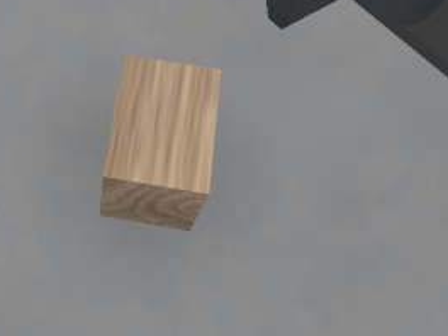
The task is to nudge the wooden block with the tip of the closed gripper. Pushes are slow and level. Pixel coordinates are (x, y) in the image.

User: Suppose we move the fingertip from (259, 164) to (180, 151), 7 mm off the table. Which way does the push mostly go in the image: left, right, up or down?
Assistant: left

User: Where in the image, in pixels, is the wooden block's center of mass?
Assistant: (158, 145)

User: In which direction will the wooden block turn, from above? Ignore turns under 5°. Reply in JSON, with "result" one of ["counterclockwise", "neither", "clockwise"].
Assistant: {"result": "counterclockwise"}
